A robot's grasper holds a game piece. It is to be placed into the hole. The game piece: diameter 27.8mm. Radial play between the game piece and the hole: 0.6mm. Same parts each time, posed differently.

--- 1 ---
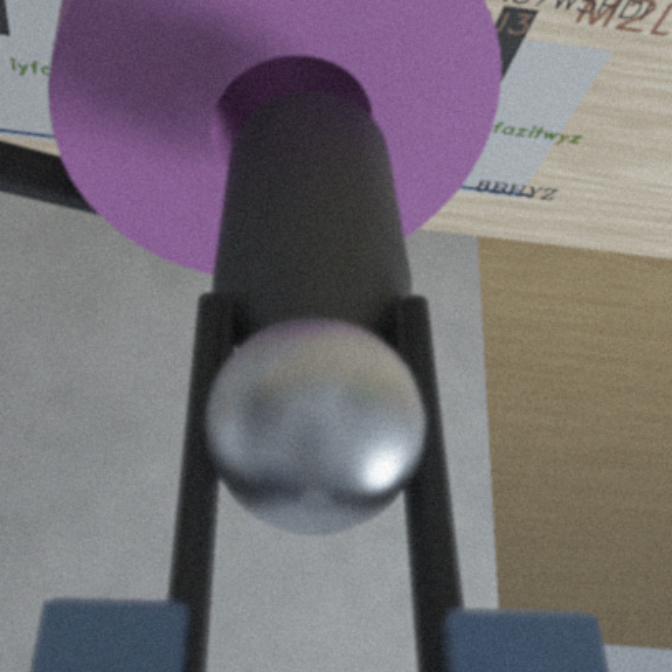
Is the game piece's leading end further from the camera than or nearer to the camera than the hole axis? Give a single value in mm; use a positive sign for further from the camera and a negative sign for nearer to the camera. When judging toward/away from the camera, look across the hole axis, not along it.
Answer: +1
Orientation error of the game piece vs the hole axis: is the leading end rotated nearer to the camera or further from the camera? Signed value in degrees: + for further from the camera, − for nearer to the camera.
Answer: +12.8
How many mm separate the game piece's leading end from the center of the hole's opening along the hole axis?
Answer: 11 mm

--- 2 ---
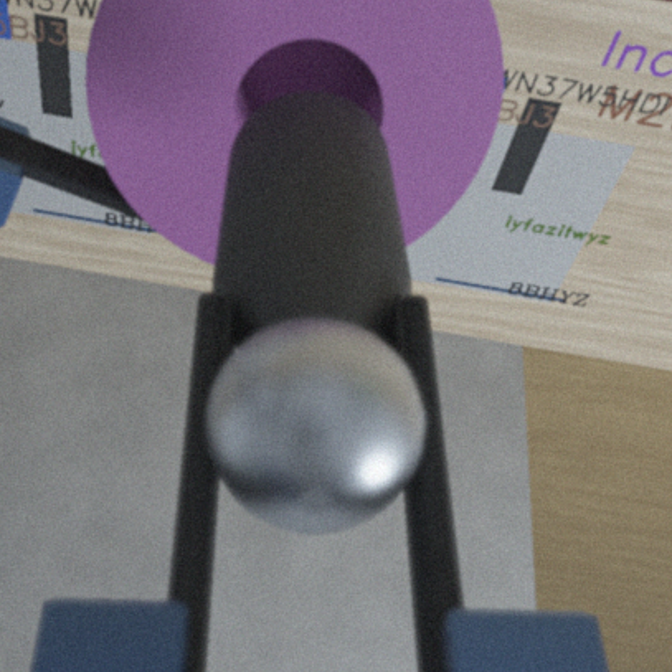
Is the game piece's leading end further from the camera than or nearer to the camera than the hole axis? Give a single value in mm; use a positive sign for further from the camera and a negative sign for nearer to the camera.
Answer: 0
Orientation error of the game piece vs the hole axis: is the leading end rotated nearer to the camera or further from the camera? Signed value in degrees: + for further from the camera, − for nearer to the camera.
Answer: +0.1
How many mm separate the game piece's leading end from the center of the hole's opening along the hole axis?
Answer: 24 mm

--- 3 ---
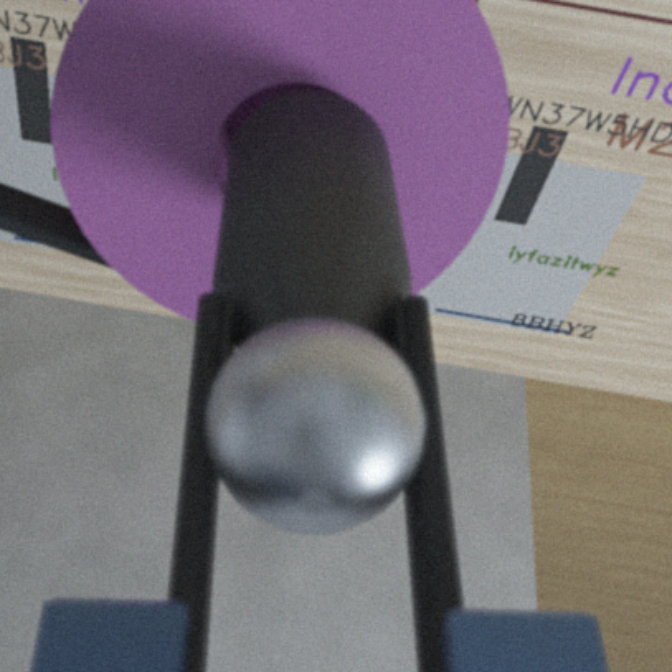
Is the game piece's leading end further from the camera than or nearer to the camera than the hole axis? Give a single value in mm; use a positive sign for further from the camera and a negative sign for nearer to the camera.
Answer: -1
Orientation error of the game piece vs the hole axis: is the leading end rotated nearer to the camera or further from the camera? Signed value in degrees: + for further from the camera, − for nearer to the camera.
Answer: 0.0
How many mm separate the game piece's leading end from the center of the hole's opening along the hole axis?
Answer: 4 mm
